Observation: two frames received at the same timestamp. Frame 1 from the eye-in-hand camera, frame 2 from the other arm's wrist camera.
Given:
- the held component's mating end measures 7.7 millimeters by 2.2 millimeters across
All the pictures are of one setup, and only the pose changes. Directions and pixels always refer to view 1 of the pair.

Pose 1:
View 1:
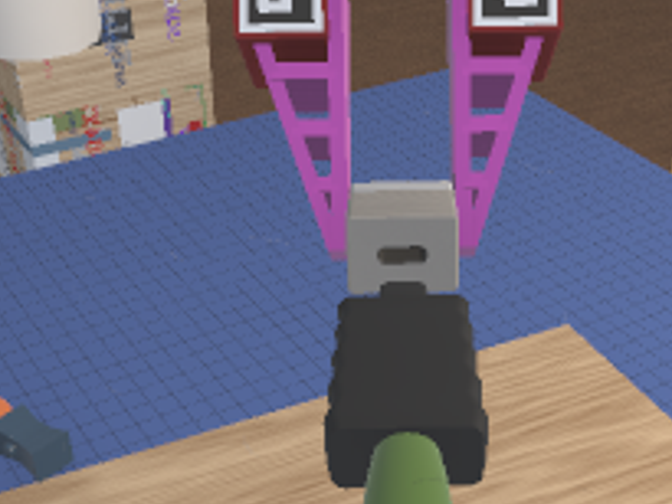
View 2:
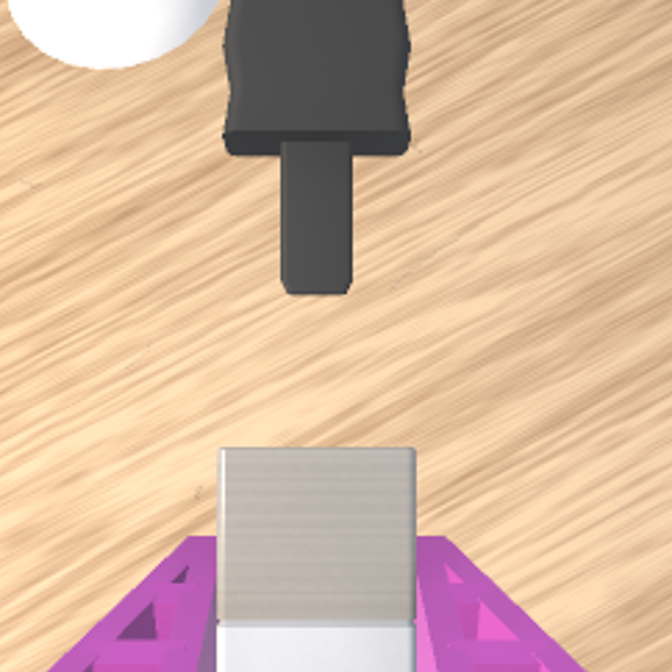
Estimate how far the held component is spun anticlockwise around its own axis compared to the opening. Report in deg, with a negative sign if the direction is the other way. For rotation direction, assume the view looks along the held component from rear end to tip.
0
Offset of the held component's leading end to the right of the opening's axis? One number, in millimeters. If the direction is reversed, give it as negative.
0.0
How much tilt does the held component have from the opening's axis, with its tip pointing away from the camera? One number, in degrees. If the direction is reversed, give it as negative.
0
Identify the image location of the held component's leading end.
(403, 286)
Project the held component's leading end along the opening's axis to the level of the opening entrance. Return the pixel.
(402, 255)

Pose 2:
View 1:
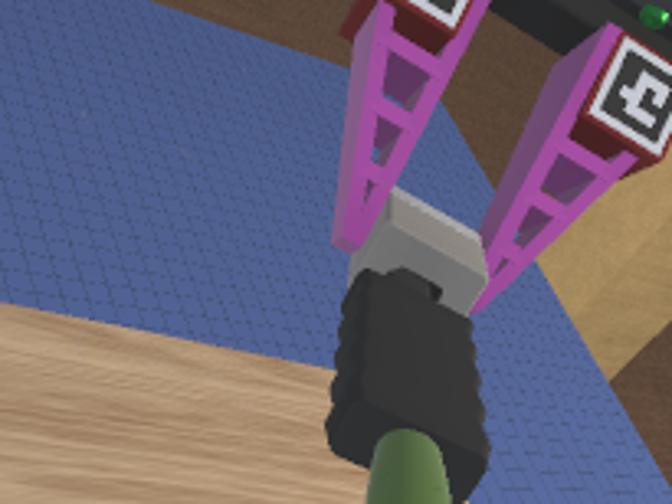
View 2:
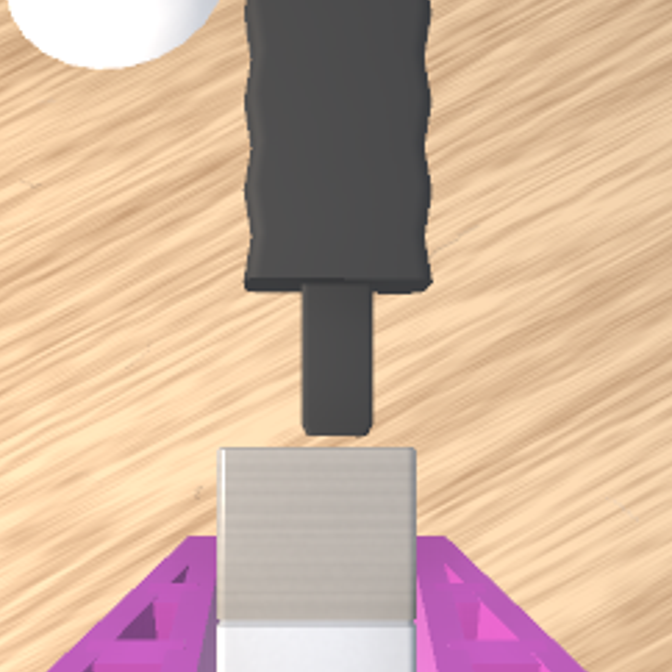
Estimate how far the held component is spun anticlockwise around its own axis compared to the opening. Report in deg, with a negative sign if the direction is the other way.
2
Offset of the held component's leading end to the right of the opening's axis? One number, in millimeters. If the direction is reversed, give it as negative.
-1.8
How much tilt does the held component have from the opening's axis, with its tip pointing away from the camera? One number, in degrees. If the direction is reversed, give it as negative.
-1
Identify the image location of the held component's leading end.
(407, 281)
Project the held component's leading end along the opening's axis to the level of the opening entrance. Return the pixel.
(407, 278)

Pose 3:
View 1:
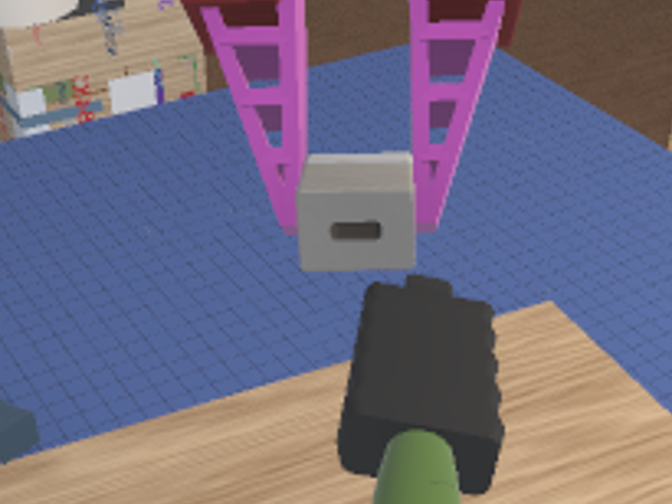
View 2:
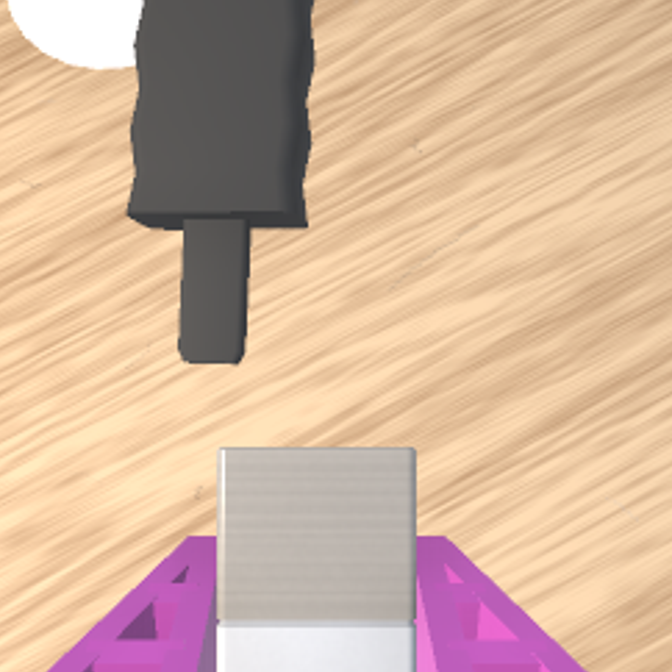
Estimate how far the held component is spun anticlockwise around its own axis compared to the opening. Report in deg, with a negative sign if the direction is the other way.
-12
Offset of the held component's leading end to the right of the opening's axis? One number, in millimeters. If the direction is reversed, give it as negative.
12.1
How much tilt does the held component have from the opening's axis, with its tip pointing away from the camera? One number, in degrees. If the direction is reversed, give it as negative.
1
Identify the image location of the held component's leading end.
(428, 281)
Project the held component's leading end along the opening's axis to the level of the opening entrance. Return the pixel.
(426, 262)

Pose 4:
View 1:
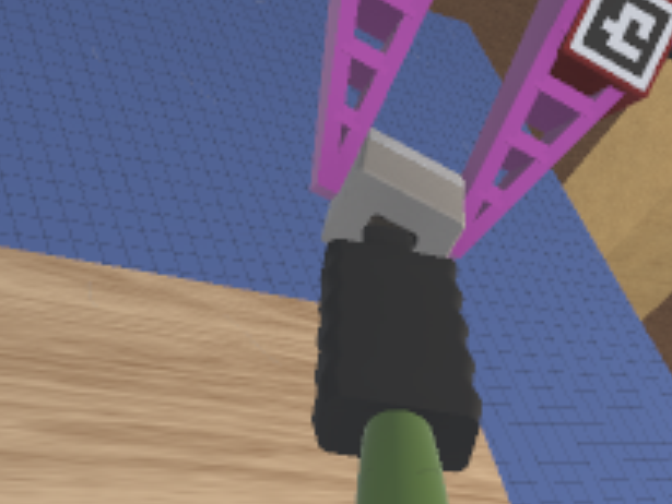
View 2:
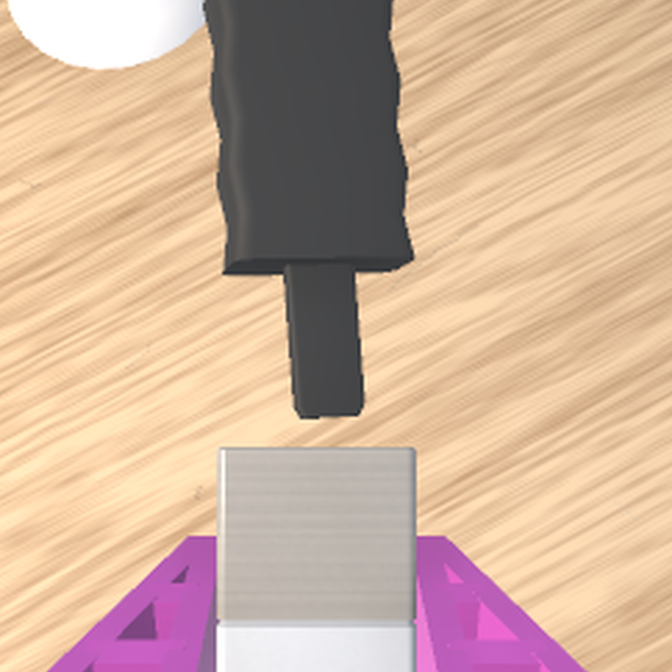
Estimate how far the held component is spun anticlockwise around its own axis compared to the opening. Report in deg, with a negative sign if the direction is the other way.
16
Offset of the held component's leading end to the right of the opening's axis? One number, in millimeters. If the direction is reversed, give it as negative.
-1.0
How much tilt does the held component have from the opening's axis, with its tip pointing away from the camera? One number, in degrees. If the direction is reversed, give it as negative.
-2
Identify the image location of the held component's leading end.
(386, 231)
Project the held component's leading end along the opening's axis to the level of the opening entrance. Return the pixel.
(387, 224)

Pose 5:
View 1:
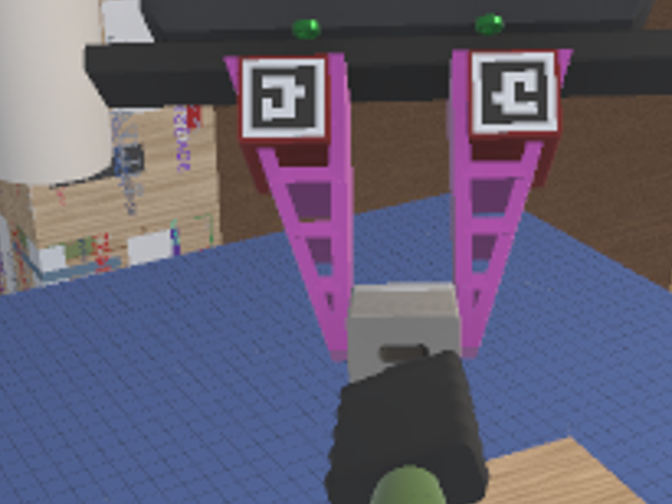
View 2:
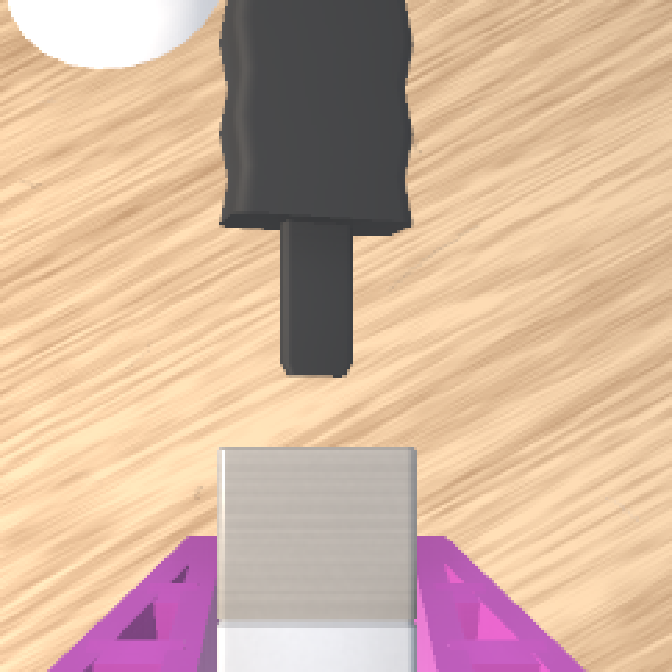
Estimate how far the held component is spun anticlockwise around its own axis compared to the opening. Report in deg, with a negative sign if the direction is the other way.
18
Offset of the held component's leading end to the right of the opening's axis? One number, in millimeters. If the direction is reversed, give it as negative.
0.0
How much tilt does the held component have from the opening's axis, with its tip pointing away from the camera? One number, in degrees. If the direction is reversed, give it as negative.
3
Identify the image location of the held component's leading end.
(404, 366)
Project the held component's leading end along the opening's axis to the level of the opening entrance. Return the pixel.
(404, 353)
